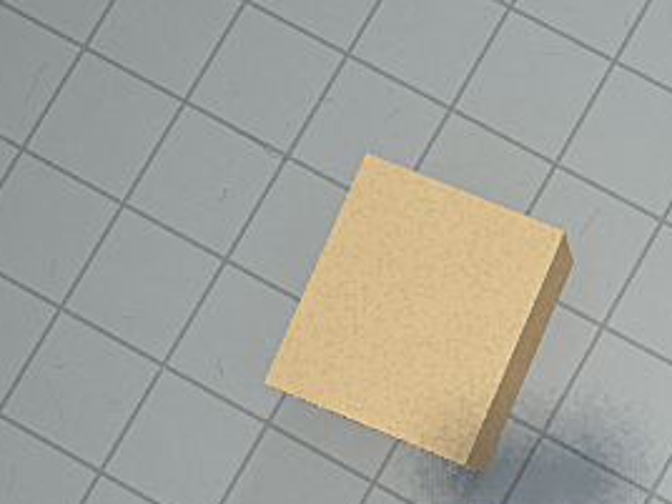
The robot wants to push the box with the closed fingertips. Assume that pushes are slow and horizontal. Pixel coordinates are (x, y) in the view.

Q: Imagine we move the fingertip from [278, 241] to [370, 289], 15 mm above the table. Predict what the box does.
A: It slides along with almost no turn.

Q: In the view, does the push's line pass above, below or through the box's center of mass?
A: Through it

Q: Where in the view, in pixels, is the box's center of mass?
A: [427, 319]

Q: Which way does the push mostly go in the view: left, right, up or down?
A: right
